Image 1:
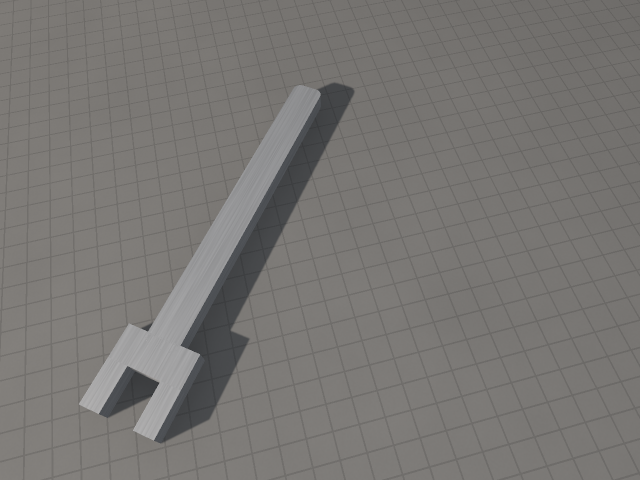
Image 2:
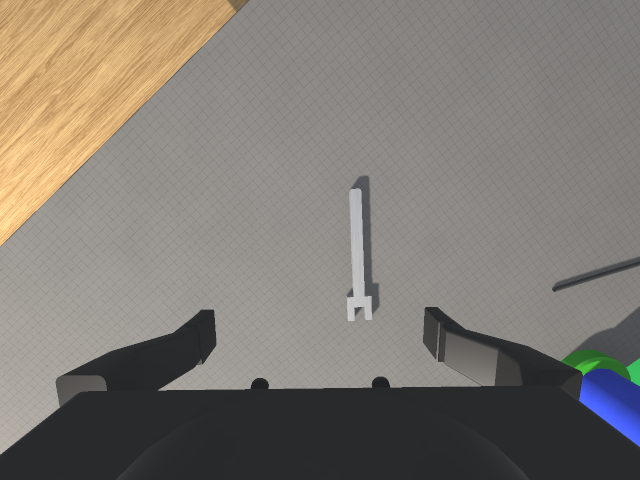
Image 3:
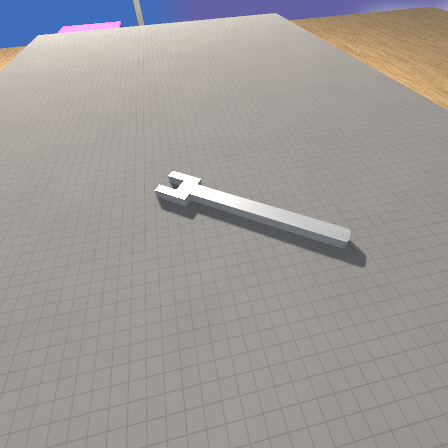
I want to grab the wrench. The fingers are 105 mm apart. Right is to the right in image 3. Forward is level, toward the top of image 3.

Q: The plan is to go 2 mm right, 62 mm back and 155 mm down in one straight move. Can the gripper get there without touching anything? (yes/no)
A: yes
